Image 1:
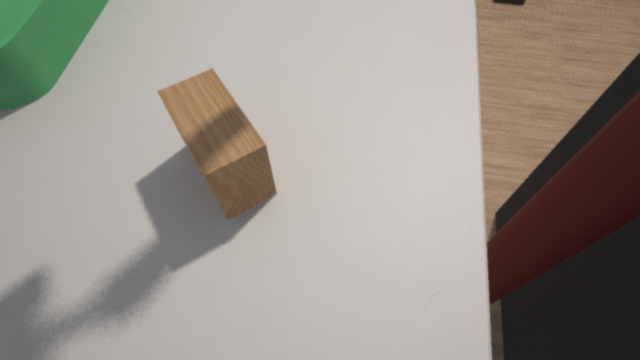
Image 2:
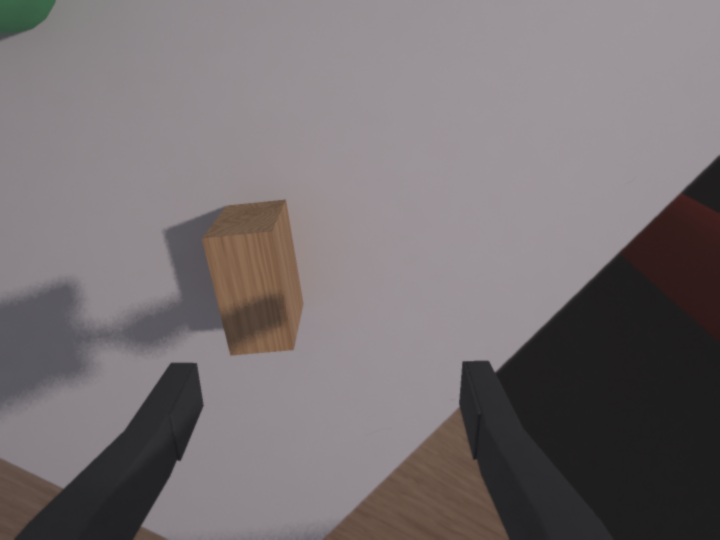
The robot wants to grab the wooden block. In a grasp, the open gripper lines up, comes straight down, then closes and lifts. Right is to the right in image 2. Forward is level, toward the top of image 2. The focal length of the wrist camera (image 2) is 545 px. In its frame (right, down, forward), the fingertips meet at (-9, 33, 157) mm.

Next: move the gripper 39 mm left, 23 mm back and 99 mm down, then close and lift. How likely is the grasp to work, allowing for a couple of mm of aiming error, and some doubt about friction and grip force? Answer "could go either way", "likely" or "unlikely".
unlikely
